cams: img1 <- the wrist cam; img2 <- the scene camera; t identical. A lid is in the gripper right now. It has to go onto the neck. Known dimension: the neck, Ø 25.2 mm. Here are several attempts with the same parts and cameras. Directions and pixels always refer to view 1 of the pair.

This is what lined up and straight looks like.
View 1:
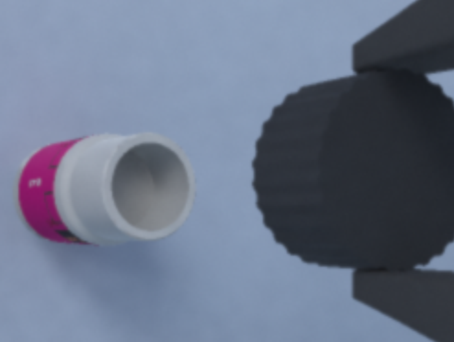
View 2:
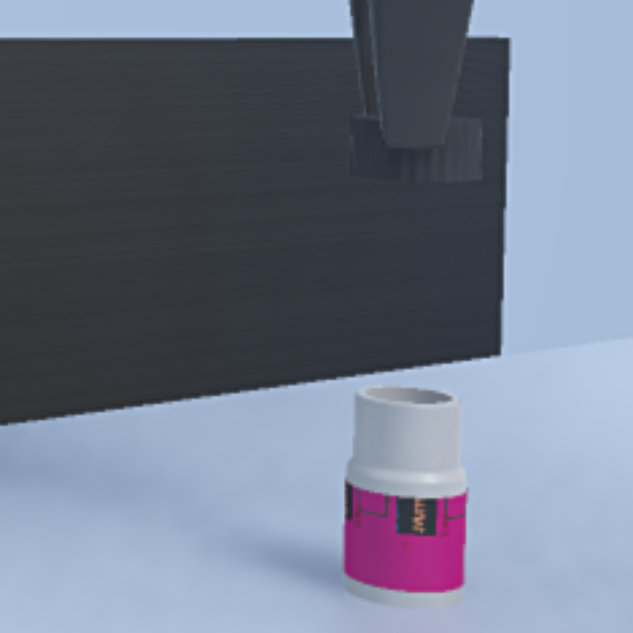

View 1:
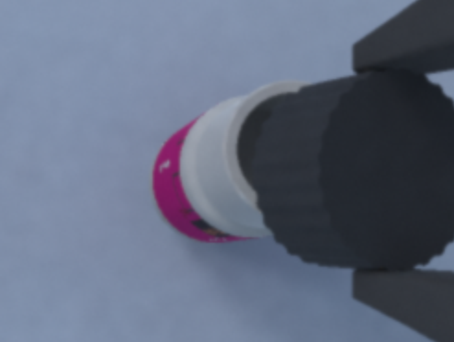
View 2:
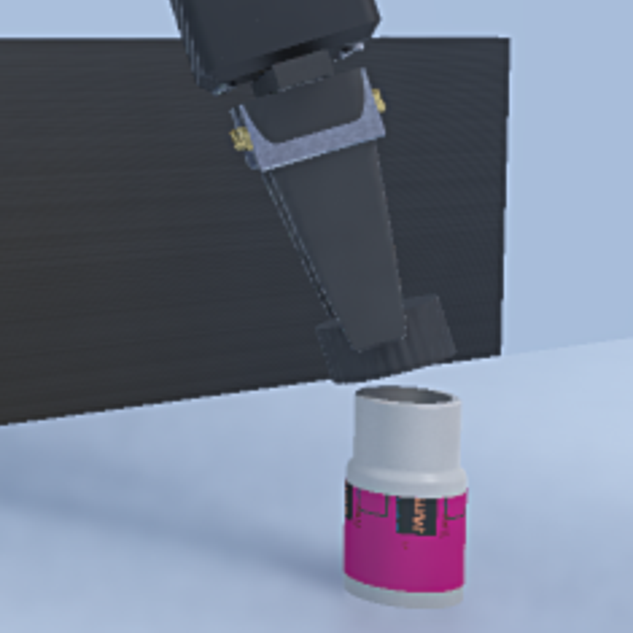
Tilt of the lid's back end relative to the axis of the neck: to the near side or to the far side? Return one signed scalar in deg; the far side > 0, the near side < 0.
+16

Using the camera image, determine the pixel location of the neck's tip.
[295, 150]

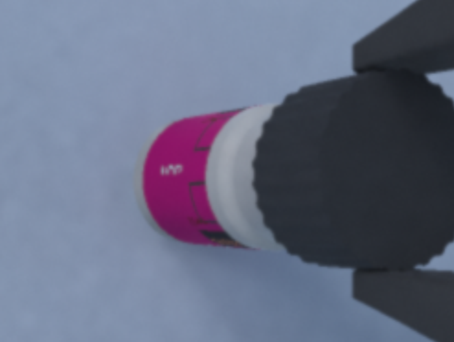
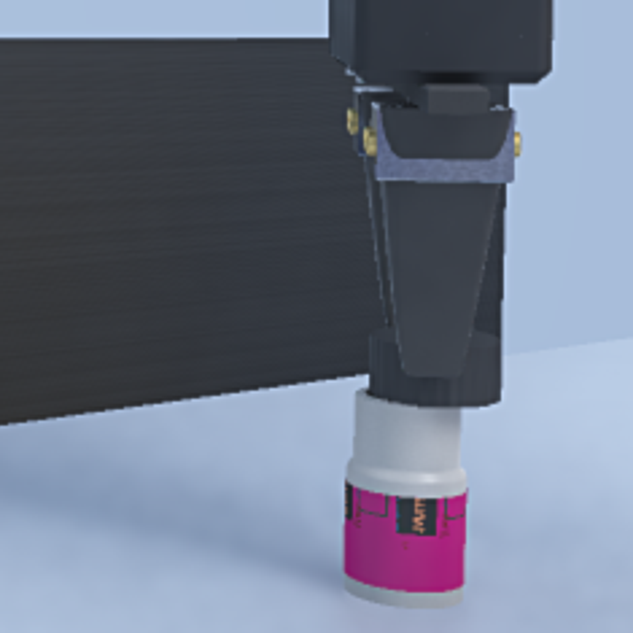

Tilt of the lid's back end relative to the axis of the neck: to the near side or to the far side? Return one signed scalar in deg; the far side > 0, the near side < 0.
+1

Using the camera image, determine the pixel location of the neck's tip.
[355, 174]

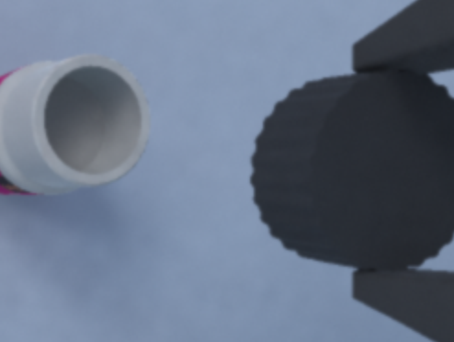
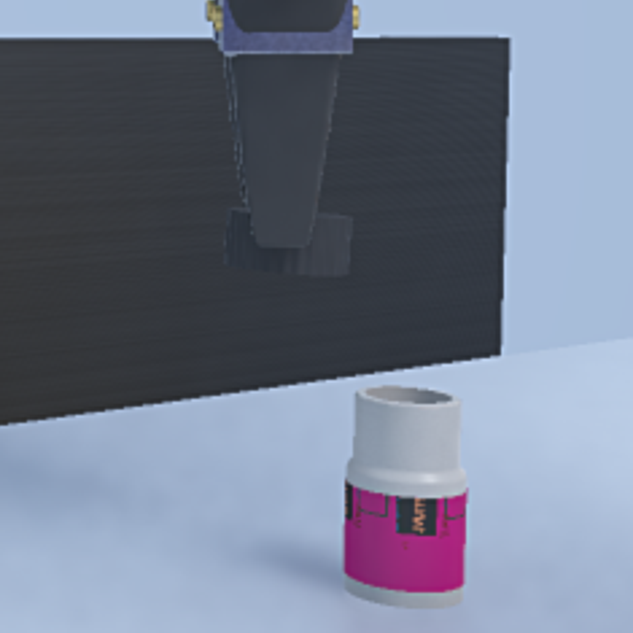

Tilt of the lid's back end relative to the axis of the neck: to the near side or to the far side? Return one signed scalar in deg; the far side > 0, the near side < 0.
-3

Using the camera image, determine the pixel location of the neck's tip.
[93, 120]

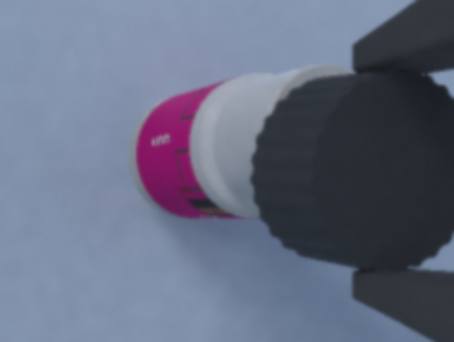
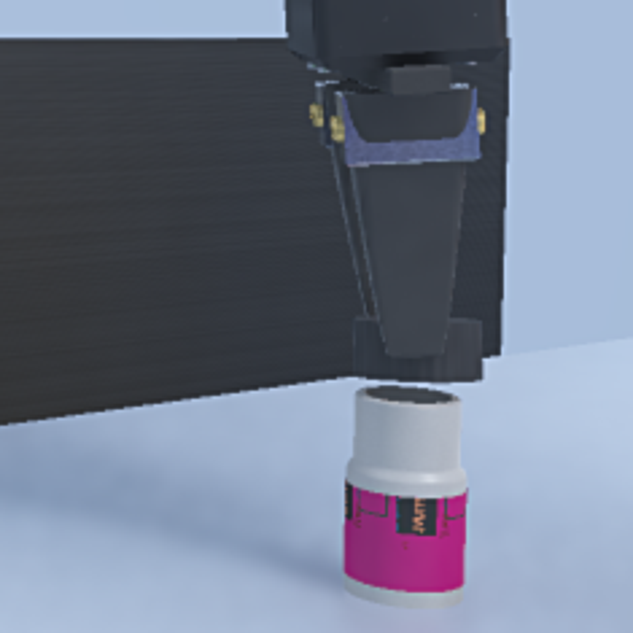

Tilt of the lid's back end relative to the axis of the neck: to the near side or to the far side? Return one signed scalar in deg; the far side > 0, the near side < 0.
+1

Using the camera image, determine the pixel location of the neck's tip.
[329, 136]

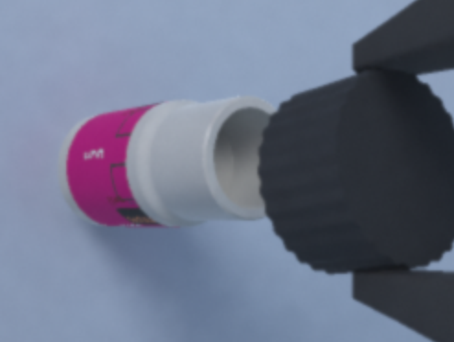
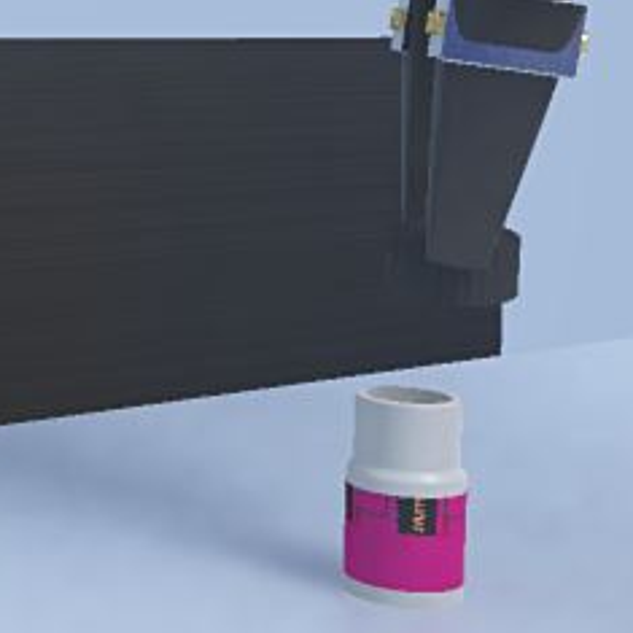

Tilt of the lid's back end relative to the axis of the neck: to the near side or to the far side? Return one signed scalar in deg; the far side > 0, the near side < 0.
+1

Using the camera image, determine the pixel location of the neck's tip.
[252, 158]
